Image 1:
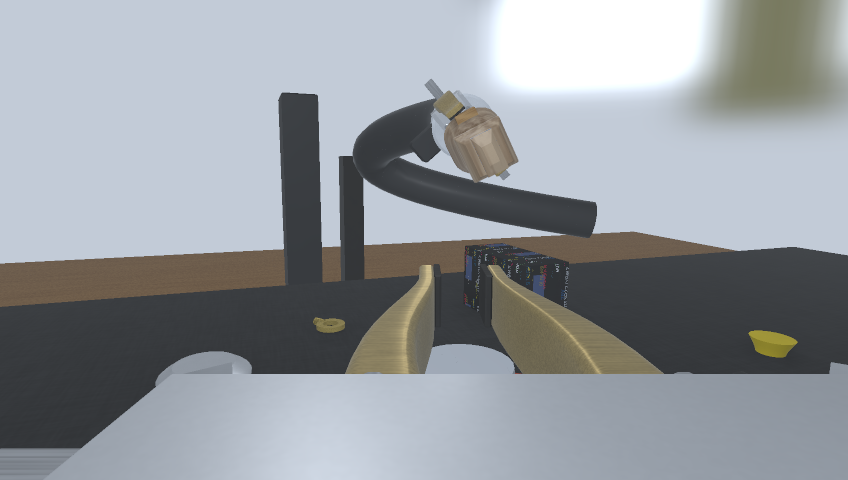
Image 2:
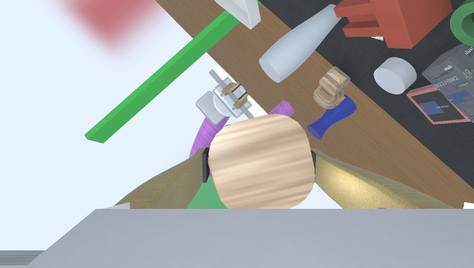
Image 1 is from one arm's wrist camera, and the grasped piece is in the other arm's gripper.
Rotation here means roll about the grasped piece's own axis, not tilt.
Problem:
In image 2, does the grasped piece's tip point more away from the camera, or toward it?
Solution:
away
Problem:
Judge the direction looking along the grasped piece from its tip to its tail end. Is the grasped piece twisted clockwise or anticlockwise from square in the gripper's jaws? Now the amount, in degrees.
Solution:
14.1 deg clockwise
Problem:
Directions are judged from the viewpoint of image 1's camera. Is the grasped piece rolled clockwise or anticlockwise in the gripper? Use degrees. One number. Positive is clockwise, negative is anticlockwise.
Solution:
14.1
